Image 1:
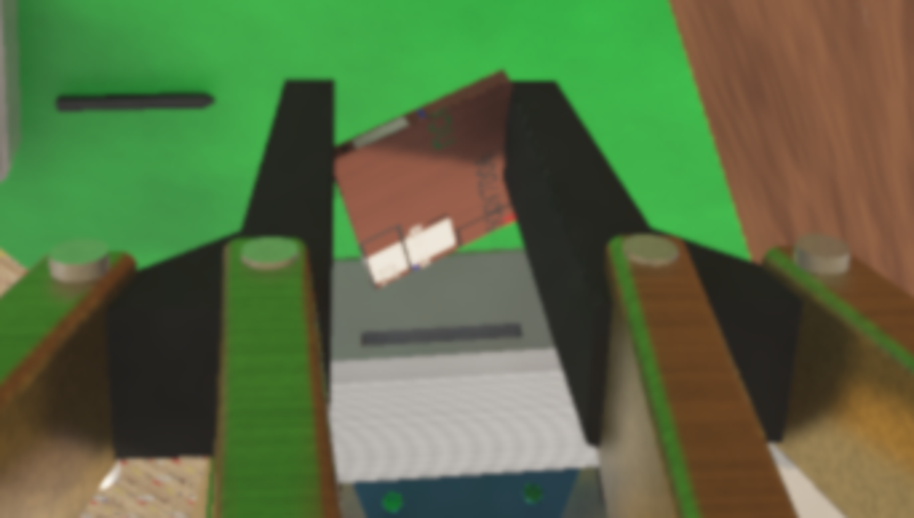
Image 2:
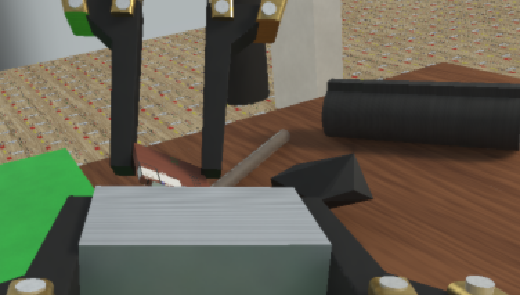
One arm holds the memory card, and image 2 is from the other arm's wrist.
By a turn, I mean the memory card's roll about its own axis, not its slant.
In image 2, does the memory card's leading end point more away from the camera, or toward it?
Toward

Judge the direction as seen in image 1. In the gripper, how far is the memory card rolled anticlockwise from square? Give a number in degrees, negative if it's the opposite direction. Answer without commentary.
23

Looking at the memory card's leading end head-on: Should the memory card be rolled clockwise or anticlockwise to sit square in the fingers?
Anticlockwise
